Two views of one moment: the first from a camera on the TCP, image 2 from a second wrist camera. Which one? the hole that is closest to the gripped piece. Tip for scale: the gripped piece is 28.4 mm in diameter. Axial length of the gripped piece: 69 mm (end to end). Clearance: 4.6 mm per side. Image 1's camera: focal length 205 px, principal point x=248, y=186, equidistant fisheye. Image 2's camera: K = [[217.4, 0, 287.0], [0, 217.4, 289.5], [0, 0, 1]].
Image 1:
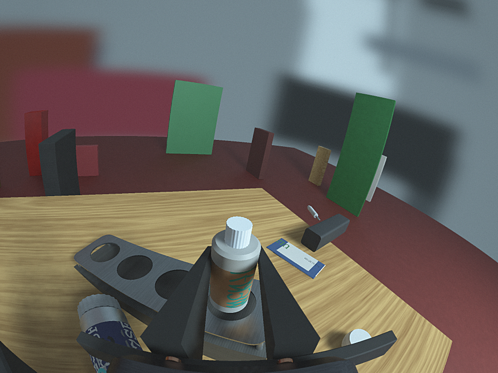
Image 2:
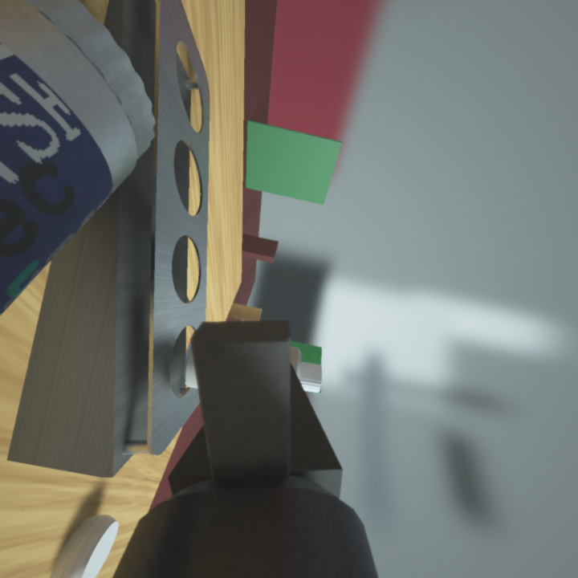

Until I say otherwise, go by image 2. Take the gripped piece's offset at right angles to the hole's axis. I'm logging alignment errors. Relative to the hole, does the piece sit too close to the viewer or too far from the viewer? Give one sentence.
It sits too close to the viewer.
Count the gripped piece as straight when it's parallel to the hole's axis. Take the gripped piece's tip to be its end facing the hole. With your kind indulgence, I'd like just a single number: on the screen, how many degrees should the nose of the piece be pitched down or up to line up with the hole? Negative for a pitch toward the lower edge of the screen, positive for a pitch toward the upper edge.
-8.3°
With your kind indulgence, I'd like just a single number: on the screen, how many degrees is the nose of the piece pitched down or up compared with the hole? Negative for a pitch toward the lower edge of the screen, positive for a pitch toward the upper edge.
+8.3°
